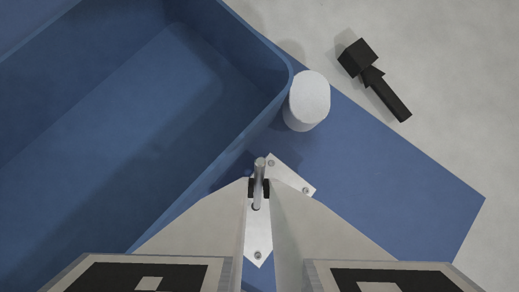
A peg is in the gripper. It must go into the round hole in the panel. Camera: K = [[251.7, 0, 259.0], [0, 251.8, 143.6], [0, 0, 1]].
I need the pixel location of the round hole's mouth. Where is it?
[255, 206]

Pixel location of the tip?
[256, 206]

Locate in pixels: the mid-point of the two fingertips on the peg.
[258, 183]

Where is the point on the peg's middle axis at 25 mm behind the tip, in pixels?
[257, 194]

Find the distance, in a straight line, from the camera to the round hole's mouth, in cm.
16.6 cm

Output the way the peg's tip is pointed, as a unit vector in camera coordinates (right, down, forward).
[-0.03, 0.46, 0.89]

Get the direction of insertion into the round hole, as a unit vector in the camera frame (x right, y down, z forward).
[-0.08, 0.17, 0.98]

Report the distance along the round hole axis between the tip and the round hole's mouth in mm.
Hard to tell when looking along the axis: probably 1 to 18 mm. A side view would settle it.

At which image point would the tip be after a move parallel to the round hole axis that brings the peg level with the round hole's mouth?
[255, 205]

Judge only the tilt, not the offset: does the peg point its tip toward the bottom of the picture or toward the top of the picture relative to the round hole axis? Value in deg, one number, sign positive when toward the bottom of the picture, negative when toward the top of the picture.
17

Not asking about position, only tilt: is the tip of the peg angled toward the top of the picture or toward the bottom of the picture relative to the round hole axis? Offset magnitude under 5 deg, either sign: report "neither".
down

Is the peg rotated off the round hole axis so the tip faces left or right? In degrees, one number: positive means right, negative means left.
3

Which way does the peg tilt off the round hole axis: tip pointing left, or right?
right
